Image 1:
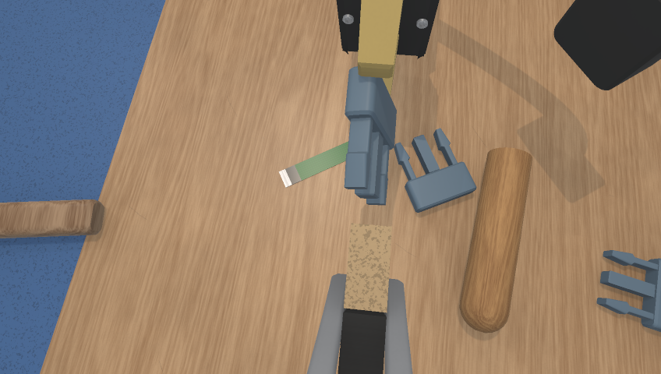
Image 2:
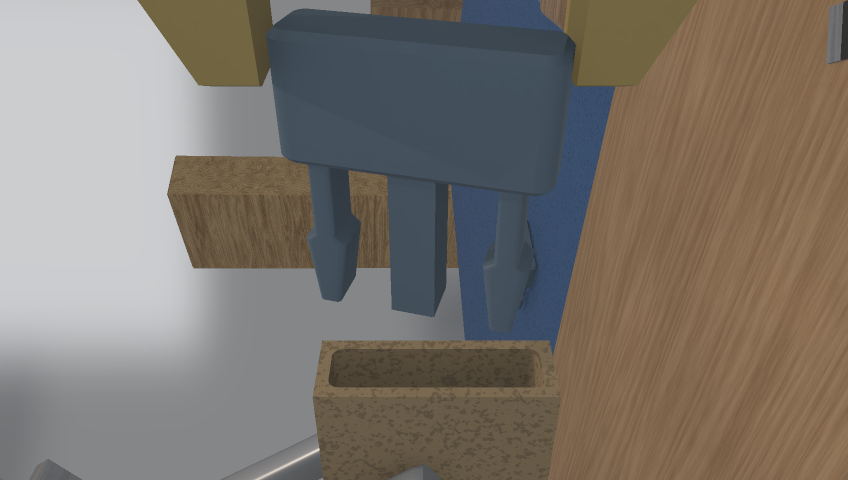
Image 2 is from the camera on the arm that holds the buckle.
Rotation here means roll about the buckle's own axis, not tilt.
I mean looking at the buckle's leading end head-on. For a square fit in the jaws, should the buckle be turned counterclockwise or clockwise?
Clockwise
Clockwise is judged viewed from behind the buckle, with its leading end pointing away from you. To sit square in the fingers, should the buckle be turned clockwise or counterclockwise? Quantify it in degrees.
Counterclockwise, 16°
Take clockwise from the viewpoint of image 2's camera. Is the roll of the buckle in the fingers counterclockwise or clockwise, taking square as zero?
Clockwise
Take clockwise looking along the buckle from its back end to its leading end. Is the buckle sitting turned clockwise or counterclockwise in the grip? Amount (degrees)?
Clockwise, 16°
